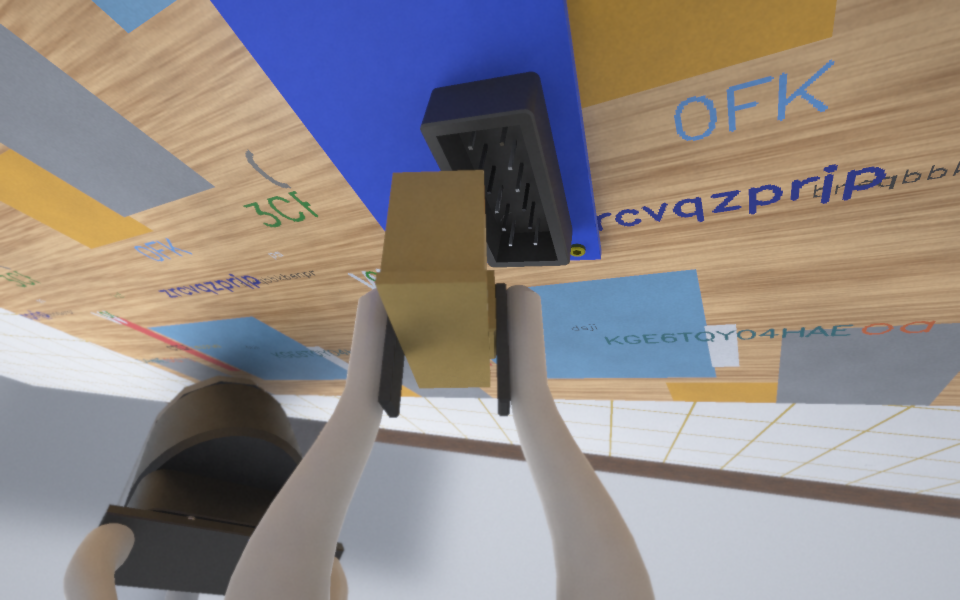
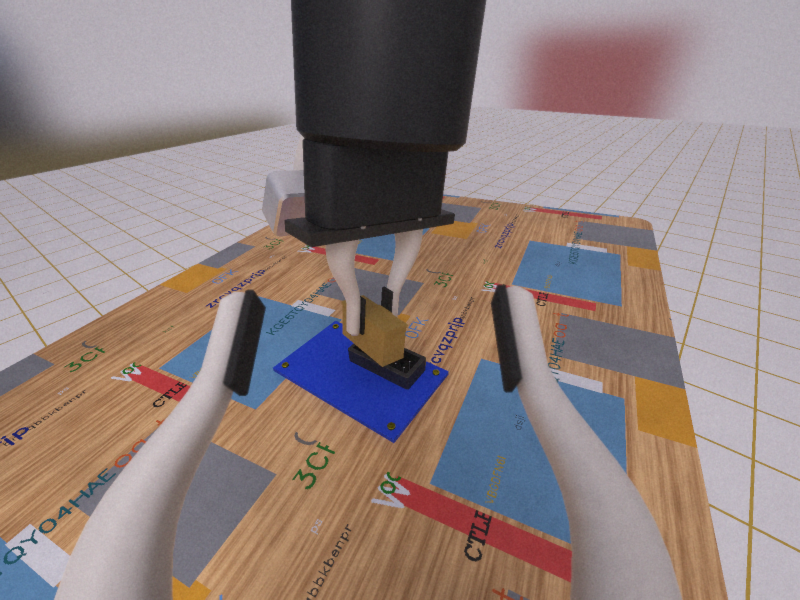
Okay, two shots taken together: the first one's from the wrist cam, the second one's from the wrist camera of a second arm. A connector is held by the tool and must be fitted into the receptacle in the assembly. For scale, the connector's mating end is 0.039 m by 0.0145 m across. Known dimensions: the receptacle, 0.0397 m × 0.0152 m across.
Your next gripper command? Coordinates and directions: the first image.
Swing the connector's rear end 9.3° to the left and 3.8° away from the viewer, pivoting on its leading end. Twist it 15.4° anticlockwise, as seen from its rear end. Move the connector 9.5 mm to the right and 1.3 mm toward the viewer. Then slide it straight in.
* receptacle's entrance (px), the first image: (505, 207)
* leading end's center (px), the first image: (449, 244)
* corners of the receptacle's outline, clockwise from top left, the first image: (435, 136), (519, 124), (558, 260), (496, 262)
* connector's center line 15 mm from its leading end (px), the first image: (446, 311)
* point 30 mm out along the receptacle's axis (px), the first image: (481, 340)
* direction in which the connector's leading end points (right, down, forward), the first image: [0.00, -0.86, 0.51]
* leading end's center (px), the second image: (371, 345)
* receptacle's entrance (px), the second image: (386, 352)
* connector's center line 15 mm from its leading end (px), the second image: (372, 323)
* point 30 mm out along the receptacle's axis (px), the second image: (383, 312)
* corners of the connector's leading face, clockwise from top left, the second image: (342, 334), (362, 327), (403, 358), (382, 367)
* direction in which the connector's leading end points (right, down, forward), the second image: [-0.08, 0.89, 0.45]
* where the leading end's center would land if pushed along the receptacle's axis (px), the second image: (372, 359)
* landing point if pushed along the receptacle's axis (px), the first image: (459, 201)
